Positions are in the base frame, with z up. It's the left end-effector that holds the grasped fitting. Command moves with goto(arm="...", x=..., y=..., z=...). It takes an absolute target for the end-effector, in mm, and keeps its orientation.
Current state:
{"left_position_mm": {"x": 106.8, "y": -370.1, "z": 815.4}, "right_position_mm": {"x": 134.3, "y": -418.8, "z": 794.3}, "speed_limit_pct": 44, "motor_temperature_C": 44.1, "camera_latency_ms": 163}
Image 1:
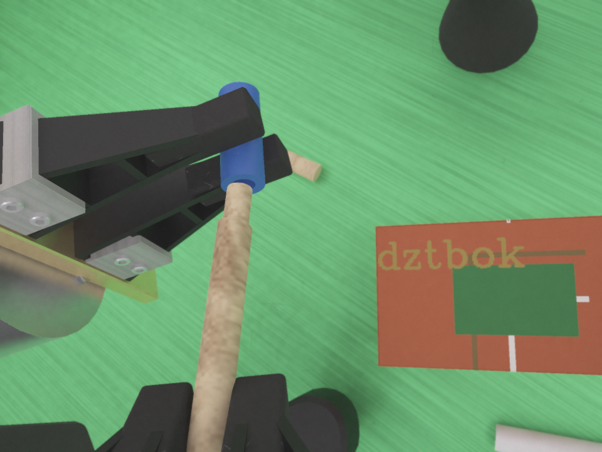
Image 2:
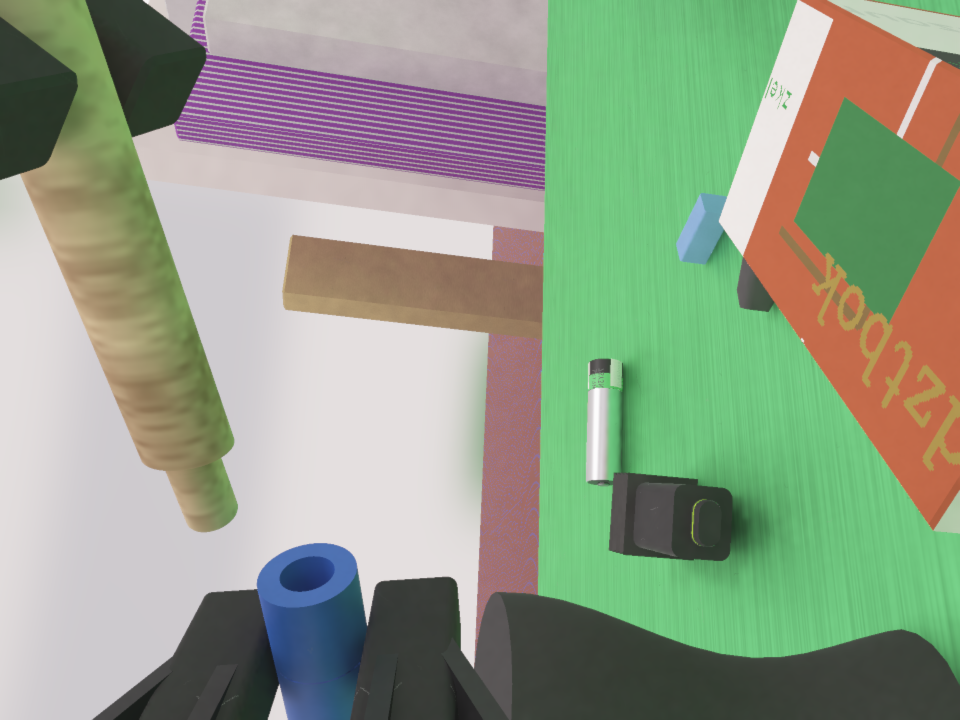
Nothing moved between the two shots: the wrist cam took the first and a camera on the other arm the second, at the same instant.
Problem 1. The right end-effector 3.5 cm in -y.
goto(arm="right", x=134.3, y=-453.8, z=794.3)
